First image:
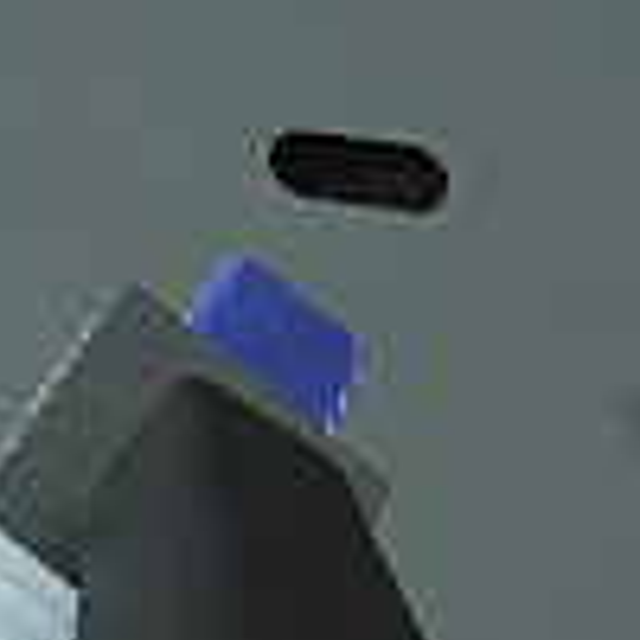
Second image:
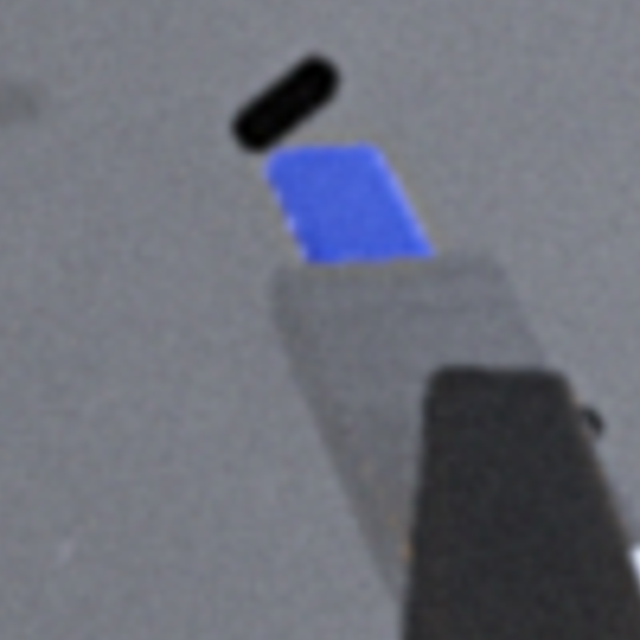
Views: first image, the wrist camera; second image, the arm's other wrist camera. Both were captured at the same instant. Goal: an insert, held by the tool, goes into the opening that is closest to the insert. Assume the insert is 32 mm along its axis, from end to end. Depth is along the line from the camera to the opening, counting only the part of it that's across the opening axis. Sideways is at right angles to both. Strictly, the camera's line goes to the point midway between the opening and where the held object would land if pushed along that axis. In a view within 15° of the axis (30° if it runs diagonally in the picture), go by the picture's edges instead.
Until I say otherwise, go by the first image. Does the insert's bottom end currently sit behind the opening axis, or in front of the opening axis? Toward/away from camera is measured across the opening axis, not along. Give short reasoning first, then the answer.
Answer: The first image: leading end at (288, 319), opening at (358, 171)
The second image: leading end at (322, 164), opening at (286, 104)
Let g be the gap along the axis, d the offset away from the first image's camera, and s the offset to the right in the first image
s ≈ 0.7 mm
In the first image it looks 4.9 mm out along the axis: 0.59 g + 0.81 d = 4.9
In the second image it looks 2.8 mm out along the axis: 0.27 g - 0.63 d - 0.73 s = 2.8
Solving: g = 9.8 mm, d = -1.1 mm
Answer: In front
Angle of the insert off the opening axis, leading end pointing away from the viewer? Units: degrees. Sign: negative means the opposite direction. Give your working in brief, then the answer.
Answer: If it were straight, the insert would be seen about 38° from end-on
It's seen about 18° from end-on
Its rear end leans 38 - 18 = 20° toward the viewer, so its leading end points away from the viewer
Answer: 20
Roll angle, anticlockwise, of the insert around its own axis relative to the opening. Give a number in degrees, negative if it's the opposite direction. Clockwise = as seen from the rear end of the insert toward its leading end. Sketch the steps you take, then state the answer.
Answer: Across its leading end, its midline runs from (220, 265) to (356, 372)
Matched to the opening, that would run from (202, 314) to (373, 324)
So it's rolled about 36° clockwise
Answer: -36
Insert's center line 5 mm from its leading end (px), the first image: (261, 364)
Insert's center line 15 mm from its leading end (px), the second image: (411, 344)
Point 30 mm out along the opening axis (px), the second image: (462, 223)
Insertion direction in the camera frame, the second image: [-0.34, -0.30, 0.89]
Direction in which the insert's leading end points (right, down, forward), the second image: [-0.33, -0.60, 0.73]
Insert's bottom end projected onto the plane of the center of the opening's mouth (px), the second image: (274, 128)
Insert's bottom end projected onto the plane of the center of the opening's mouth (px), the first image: (392, 161)
